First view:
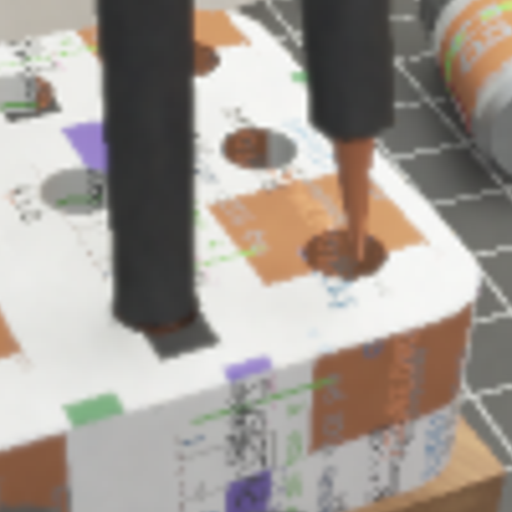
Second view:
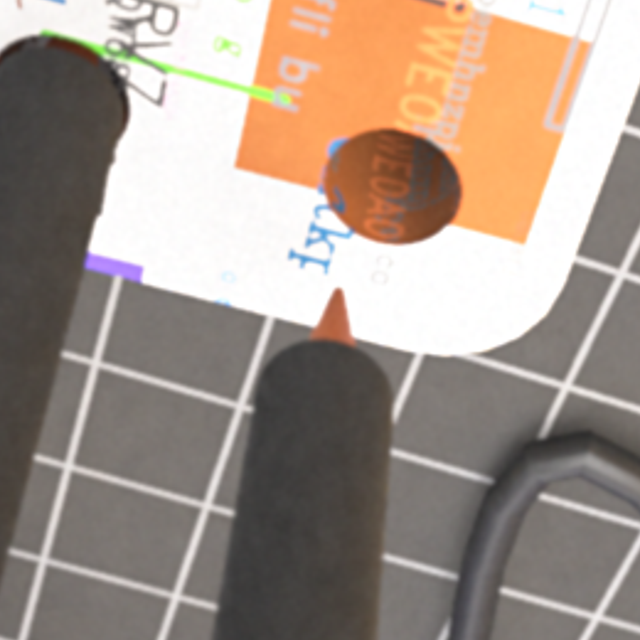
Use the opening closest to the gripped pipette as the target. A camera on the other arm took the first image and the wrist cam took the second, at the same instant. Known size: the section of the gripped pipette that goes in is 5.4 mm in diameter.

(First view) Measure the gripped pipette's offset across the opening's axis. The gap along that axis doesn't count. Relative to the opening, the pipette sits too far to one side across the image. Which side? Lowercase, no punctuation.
right
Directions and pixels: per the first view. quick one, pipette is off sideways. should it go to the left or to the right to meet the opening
to the left
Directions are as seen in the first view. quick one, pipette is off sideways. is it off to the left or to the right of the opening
to the right
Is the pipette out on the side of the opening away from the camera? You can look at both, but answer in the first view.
No
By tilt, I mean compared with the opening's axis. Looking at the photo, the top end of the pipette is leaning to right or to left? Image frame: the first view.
left
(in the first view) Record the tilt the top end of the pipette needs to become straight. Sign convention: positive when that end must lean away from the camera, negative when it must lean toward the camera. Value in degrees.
-11°
